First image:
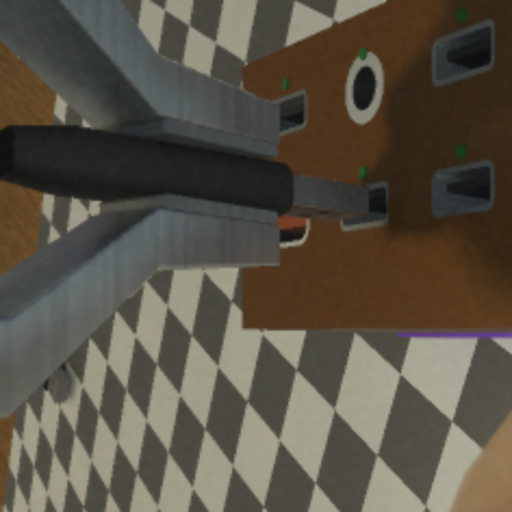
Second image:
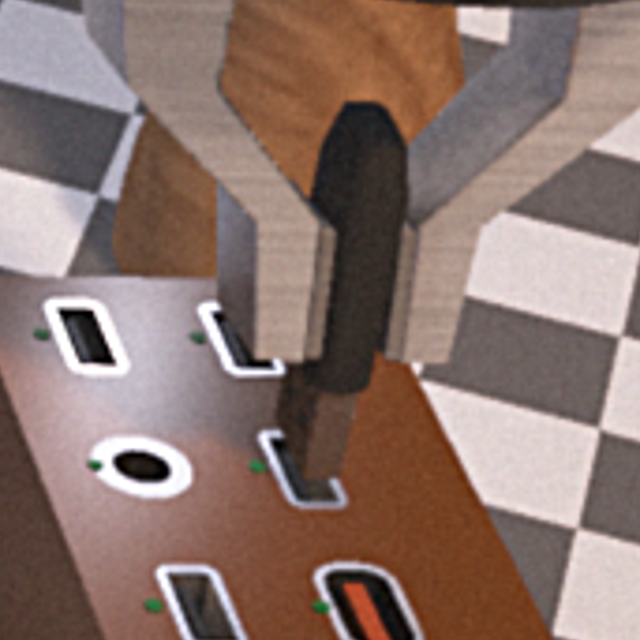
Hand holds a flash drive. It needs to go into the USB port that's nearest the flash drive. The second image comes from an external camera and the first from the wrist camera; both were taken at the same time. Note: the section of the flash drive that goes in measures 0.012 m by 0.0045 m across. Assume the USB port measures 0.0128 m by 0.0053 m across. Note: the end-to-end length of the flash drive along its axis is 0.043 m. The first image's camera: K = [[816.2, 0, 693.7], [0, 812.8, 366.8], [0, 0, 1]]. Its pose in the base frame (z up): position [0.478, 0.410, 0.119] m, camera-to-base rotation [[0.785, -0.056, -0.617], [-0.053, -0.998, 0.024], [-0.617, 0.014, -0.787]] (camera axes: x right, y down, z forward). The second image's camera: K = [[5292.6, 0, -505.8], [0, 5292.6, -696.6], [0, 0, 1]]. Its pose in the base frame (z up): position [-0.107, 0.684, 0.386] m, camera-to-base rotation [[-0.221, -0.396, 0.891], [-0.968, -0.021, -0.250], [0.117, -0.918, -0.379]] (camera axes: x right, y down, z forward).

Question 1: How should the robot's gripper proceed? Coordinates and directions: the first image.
It's lined up and straight, so guide it straight in.
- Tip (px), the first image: (349, 204)
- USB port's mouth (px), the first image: (364, 207)
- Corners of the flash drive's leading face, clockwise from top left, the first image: (330, 194), (370, 186), (370, 215), (330, 222)
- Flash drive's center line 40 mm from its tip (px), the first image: (32, 156)
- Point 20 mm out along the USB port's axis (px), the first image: (232, 187)
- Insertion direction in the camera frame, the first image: [0.62, -0.01, 0.79]
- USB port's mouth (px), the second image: (302, 469)
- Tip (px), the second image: (306, 449)
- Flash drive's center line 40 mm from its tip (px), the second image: (369, 146)
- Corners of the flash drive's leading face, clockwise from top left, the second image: (273, 417), (310, 418), (340, 480), (302, 480)
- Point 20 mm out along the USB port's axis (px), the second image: (334, 320)
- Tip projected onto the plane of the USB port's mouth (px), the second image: (302, 468)
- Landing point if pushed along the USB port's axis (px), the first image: (364, 207)
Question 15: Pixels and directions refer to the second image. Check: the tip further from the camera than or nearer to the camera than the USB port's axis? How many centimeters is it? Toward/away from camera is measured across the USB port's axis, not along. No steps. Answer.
Further, 0.02 cm
